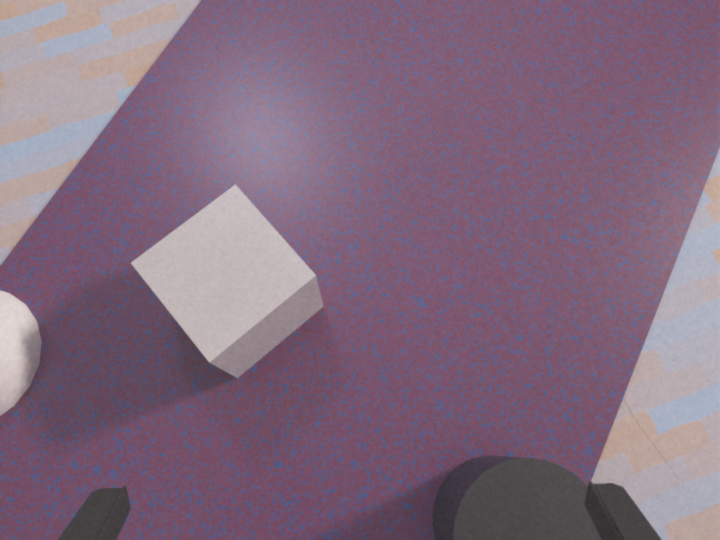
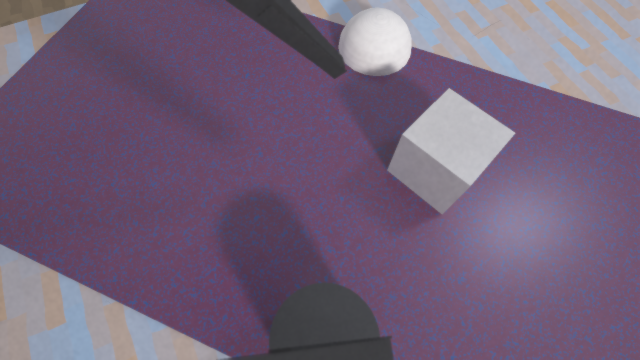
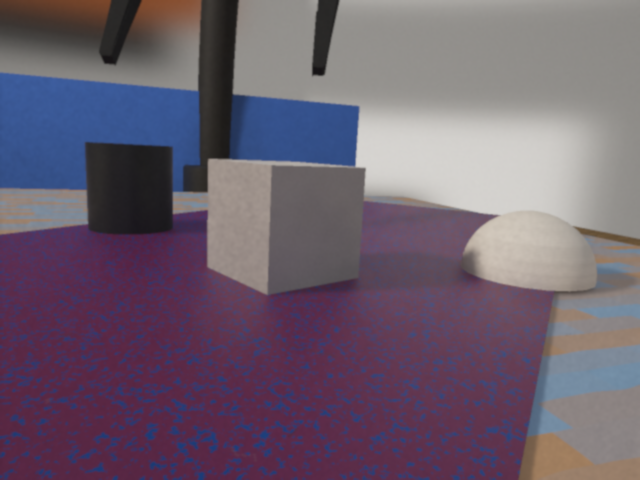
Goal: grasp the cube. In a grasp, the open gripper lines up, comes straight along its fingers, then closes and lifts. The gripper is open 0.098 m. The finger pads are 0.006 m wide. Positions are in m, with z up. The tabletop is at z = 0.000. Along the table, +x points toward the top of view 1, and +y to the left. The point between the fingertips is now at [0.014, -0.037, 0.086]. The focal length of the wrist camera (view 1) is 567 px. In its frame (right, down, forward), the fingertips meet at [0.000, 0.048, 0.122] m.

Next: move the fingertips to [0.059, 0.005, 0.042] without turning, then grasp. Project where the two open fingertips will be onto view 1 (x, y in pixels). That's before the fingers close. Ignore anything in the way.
[64, 328] and [379, 325]

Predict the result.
It slips out of the fingers as they lift.

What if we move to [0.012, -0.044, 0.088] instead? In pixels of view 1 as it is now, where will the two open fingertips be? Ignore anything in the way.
[156, 505] and [621, 500]

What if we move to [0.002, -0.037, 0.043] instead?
[183, 527] and [531, 523]

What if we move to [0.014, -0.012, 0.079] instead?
[30, 494] and [464, 490]

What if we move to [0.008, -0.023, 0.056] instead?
[114, 511] and [489, 507]

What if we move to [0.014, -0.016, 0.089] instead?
[22, 498] and [490, 493]
